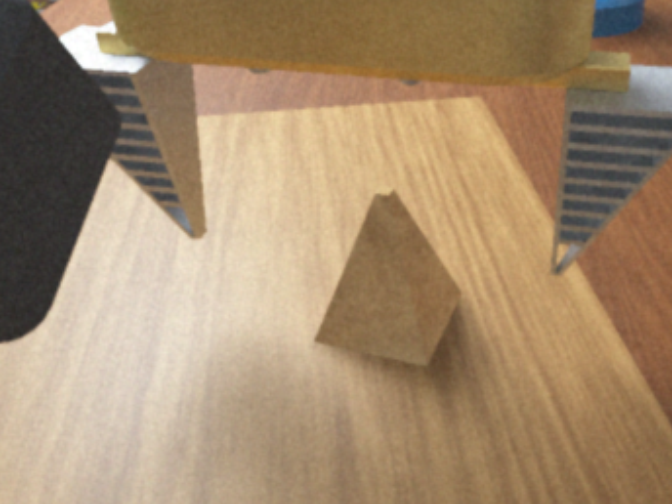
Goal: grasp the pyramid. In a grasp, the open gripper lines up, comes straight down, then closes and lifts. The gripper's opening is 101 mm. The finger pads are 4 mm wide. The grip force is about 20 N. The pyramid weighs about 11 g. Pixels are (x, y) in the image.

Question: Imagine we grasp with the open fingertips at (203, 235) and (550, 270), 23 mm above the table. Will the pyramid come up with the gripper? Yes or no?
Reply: Yes
